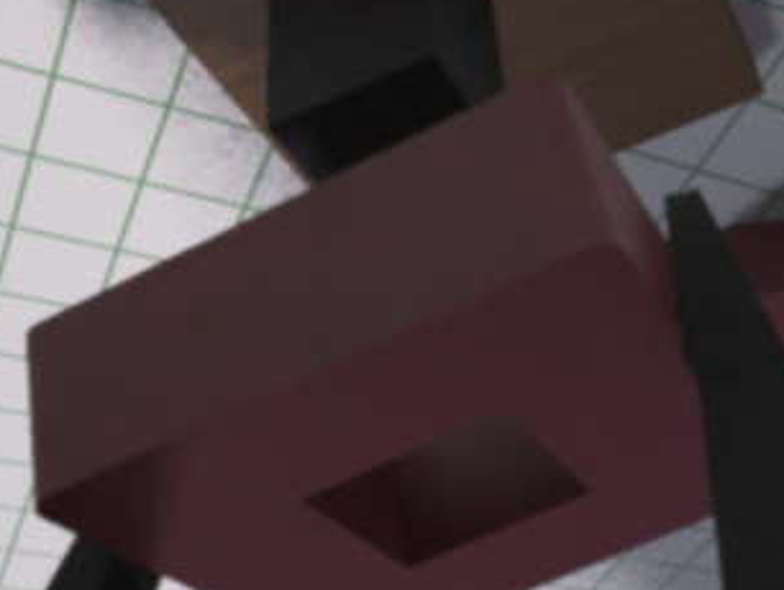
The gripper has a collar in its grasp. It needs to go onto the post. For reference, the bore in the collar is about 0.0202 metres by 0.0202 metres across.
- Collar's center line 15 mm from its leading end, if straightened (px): (426, 468)

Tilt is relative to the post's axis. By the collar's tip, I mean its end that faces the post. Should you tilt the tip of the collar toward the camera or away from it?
away

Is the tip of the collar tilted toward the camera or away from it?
toward
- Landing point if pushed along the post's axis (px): (405, 167)
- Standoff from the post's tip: 24.4 mm

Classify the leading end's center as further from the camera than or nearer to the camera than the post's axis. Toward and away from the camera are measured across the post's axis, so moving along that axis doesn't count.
Further

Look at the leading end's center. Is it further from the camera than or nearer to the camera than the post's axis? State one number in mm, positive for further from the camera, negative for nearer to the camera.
+2.1
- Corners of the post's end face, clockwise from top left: (265, 127), (433, 53), (517, 176), (362, 239)

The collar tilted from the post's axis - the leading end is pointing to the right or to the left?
Left
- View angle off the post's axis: 43°
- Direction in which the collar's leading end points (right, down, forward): [-0.24, -0.82, 0.52]
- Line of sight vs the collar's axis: 56°
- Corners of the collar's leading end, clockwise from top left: (11, 332), (555, 63), (736, 348), (325, 526)
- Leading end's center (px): (417, 341)
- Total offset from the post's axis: 2.3 mm
